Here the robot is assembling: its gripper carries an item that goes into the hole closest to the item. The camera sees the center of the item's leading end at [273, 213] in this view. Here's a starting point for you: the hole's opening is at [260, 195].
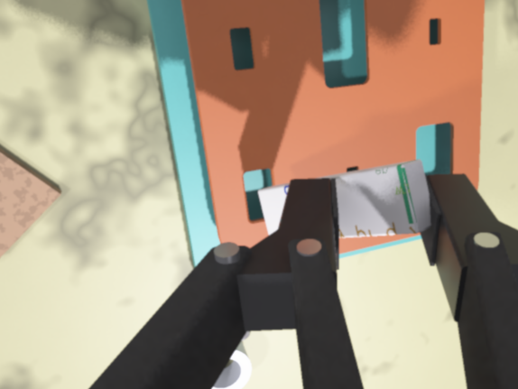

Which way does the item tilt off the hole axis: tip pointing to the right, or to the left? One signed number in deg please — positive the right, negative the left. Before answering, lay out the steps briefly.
Tip at [273, 213]
50 mm back along its center line: [412, 196]
If it were straight, that would be at [336, 293]
The difference has a component of 90.8 px to the right
At about 4.3 px/mm, that's 90.8 / 4.3 = 21.1 mm
Its tail end leans asin(21.1 / 50) = 25° that way, so its tip points to the left
So: -25

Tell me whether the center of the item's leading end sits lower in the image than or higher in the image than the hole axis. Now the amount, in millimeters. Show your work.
Tip at [273, 213], hole at [260, 195]
Gap along the axis ≈ 15.8 mm
Pushed straight in, it lands at [260, 196]
Its miss has a component of 0.9 px toward the bottom of the picture
Scale that way ≈ 2.98 px/mm
Offset = 0.9 / 2.98 = 0.3 mm
So: lower, 0.3 mm

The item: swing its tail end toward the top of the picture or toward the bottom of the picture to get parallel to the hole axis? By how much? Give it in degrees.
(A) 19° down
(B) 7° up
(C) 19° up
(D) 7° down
A

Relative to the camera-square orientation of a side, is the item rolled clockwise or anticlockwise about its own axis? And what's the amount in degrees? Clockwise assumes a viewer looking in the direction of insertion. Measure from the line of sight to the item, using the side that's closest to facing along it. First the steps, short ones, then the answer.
Across its tip, its midline runs from [267, 189] to [279, 236]
Square to the camera, that would run from [270, 188] to [276, 237]
So it's rolled about 9° anticlockwise
So: anticlockwise, 9°
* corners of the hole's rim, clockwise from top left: [243, 173], [271, 168], [277, 217], [249, 222]
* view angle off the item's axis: 38°
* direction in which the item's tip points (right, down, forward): [-0.71, 0.10, 0.70]
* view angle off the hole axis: 22°
